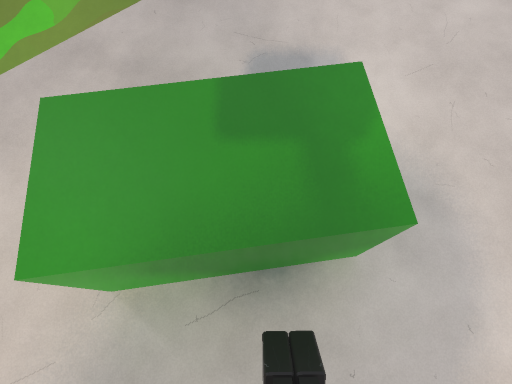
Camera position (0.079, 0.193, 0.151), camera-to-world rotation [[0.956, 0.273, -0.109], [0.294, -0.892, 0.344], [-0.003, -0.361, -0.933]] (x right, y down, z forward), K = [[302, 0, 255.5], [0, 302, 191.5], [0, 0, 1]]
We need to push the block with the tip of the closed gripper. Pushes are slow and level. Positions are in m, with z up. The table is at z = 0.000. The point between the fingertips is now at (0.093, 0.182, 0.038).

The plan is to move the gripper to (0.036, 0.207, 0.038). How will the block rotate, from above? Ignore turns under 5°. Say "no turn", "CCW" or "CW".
CW

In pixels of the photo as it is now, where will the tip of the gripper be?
(161, 234)
